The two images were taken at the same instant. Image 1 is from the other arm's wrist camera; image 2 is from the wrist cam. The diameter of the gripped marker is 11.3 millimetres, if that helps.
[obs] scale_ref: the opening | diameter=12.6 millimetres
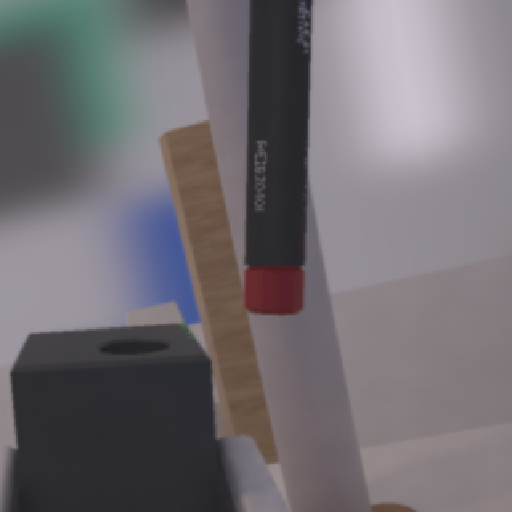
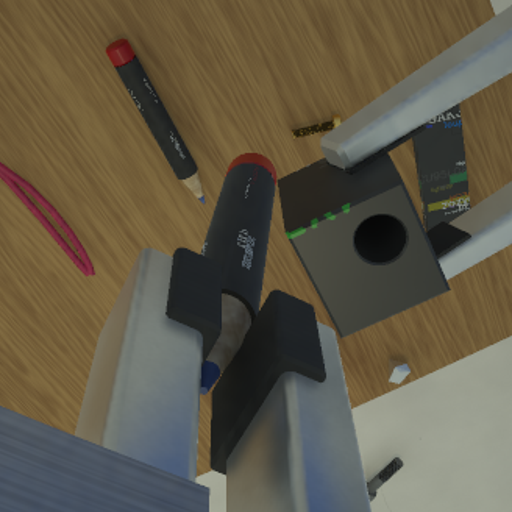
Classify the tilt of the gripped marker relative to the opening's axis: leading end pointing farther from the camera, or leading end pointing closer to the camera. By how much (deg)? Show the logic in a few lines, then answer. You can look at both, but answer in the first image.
If it were straight, the gripped marker would be seen about 80° from end-on
It's seen about 84° from end-on
Its tail end leans 84 - 80 = 4° farther from the camera, so its leading end points closer to the camera
Answer: Closer, 4°

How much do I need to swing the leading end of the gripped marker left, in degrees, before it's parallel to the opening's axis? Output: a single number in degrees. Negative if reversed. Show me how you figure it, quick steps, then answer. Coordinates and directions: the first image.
Leading end at (273, 312)
50 mm back along its center line: (279, 56)
If it were straight, that would be at (261, 54)
The difference has a component of 20.3 px right
At about 5.58 px/mm, that's 20.3 / 5.58 = 3.6 mm
Its tail end leans asin(3.6 / 50) = 4° that way, so its leading end points left
Answer: -4

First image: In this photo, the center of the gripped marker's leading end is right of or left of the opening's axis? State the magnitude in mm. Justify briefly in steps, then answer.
Leading end at (273, 312), opening at (133, 345)
Gap along the axis ≈ 0.6 mm
Pushed straight in, it lands at (273, 315)
Its miss has a component of 140.5 px right
Scale that way ≈ 5.52 px/mm
Offset = 140.5 / 5.52 = 25.5 mm
Answer: Right, 25.5 mm

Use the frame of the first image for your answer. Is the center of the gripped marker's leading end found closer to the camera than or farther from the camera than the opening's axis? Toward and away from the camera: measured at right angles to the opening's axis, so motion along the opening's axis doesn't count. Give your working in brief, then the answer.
The first image: leading end at (273, 312), opening at (133, 345)
The second image: leading end at (251, 175), opening at (380, 239)
Let g be the gap along the axis, d the offset away from the first image's camera, and s the offset to the right in the first image
s ≈ 25.4 mm
In the first image it looks 5.1 mm out along the axis: 0.98 g + 0.21 d - 0.02 s = 5.1
In the second image it looks -21.6 mm across the axis (right is positive): -1.0 d + 0.08 s = -21.6
Solving: g = 0.7 mm, d = 23.6 mm
Answer: Farther
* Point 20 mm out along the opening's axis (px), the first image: (125, 233)
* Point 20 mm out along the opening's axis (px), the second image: (395, 277)
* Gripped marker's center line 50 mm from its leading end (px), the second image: (233, 259)
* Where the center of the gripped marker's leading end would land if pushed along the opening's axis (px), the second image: (251, 174)

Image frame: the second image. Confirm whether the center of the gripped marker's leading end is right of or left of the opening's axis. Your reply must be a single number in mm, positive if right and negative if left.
-25.3
